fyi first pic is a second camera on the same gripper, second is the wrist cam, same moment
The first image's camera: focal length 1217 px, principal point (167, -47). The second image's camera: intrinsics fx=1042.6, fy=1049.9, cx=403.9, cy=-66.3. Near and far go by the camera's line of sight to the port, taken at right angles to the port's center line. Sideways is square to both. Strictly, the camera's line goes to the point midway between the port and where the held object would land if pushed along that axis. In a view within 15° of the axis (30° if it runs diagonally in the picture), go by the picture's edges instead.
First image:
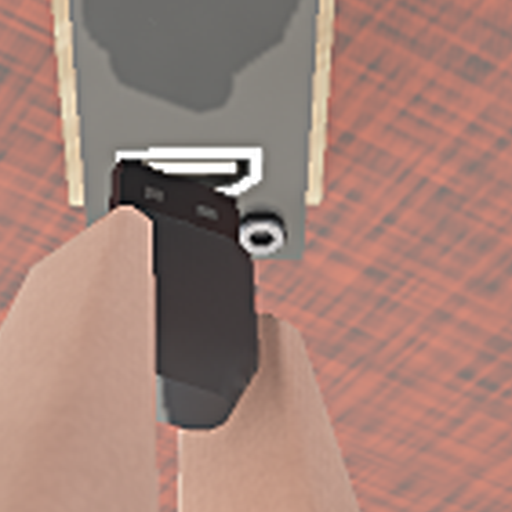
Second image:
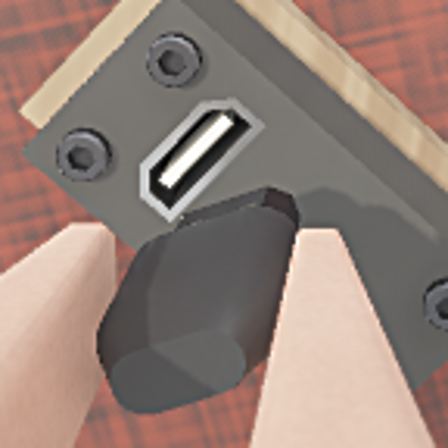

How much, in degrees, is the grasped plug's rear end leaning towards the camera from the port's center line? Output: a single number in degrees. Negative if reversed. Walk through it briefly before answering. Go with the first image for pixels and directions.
If it were straight, the grasped plug would be seen about 44° from end-on
It's seen about 44° from end-on
Its rear end leans 44 - 44 = 0°
Answer: 0

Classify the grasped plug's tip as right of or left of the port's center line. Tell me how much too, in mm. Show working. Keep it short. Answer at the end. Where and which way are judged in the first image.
Tip at (171, 188), port at (189, 172)
Gap along the axis ≈ 9.2 mm
Pushed straight in, it lands at (172, 131)
Its miss has a component of 17.0 px left
Scale that way ≈ 8.53 px/mm
Offset = 17.0 / 8.53 = 2.0 mm
Answer: Left, 2.0 mm

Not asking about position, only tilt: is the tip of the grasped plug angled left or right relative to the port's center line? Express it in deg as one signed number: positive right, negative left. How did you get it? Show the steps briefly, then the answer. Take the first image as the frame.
Tip at (171, 188)
20 mm back along its center line: (170, 336)
If it were straight, that would be at (170, 335)
The difference has a component of 0.0 px right
At about 10.45 px/mm, that's 0.0 / 10.45 = 0.0 mm
Its rear end leans asin(0.0 / 20) = 0° that way
Answer: 0

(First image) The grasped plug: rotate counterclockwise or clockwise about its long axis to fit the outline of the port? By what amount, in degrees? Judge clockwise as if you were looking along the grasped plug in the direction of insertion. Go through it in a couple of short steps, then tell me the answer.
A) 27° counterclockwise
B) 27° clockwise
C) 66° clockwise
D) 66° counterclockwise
Across its tip, its midline runs from (113, 167) to (228, 208)
Matched to the port, that would run from (107, 188) to (235, 187)
So it's rolled about 27° clockwise
Answer: A

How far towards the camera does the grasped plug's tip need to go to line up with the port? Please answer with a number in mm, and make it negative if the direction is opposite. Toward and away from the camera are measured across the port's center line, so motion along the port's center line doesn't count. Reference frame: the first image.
-6.5

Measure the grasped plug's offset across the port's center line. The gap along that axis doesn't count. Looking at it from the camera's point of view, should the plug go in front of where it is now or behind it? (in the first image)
behind
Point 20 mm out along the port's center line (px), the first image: (190, 305)
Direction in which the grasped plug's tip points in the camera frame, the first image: [0.01, -0.55, 0.84]
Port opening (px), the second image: (194, 154)
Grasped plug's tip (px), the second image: (233, 216)
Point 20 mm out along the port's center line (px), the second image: (152, 239)
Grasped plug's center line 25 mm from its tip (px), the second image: (183, 355)
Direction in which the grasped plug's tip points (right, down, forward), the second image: [0.01, -0.21, 0.98]
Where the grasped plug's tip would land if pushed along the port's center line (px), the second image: (246, 179)

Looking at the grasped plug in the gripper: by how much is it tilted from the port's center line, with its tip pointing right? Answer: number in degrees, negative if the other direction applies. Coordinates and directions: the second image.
0
